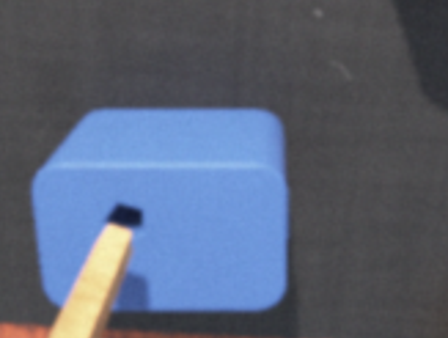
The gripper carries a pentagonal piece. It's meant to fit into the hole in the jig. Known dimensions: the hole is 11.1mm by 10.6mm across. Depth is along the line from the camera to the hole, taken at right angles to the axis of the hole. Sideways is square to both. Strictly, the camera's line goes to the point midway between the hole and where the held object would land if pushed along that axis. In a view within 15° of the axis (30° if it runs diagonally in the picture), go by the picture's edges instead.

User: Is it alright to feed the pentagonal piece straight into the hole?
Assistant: Yes. It's lined up and straight, so guide it straight in.
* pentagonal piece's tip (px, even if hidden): (116, 241)
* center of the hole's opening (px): (125, 222)
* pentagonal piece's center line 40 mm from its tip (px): (81, 322)
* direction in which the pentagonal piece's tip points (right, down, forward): [0.00, -0.36, 0.93]
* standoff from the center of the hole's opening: 13.1 mm
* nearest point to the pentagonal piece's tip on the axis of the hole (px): (116, 242)
